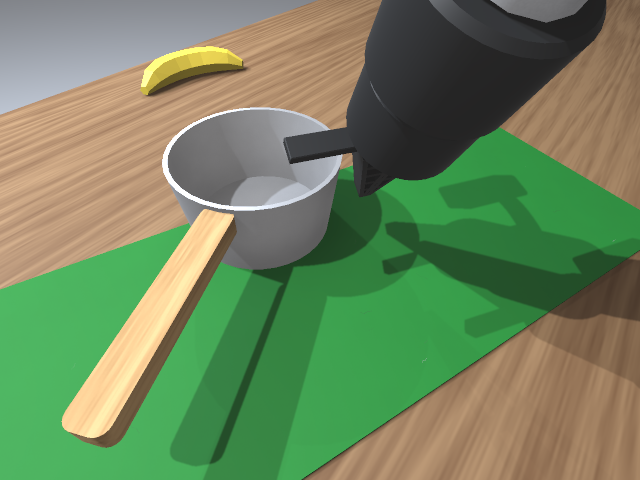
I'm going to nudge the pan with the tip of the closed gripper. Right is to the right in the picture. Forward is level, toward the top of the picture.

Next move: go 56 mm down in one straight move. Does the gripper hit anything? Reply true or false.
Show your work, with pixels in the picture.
Path of the gripper's tip: (362, 188) to (355, 239)
Height above the table: 52 mm to -5 mm
After 49 mm, a finger hits the table at (362, 239).
Answer: true
